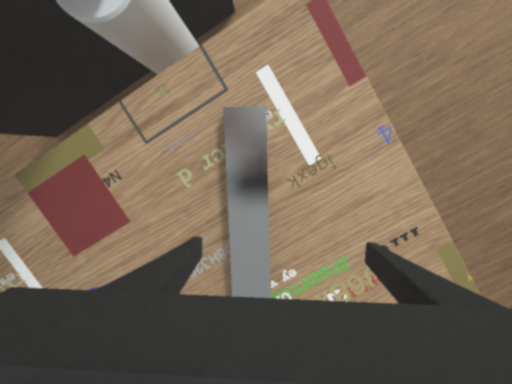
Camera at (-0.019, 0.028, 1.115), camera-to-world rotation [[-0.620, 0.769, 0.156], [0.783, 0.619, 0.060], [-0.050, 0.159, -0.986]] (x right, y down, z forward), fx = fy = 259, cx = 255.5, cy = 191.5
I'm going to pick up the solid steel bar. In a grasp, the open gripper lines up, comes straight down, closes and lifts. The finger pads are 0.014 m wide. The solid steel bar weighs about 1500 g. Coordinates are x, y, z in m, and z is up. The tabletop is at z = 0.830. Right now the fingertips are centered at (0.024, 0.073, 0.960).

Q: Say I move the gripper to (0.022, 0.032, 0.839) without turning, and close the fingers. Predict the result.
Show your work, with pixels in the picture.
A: Open fingertips: (202, 182) and (296, 184)
Their height above the table: 0.009 m
Way in: clear.
The fingers overlap it by 0.008 m from their tips.
Width at the pads: 0.043 m
Once gripped, the pads press on it head-on.
Weight: about 1500 g
Center of mass: (249, 235), 0.059 m horizontally from the middle of where it's gripped
That's more twist than the pads can resist.
Answer: It swings in the fingers, since they grip too far from its center of mass.
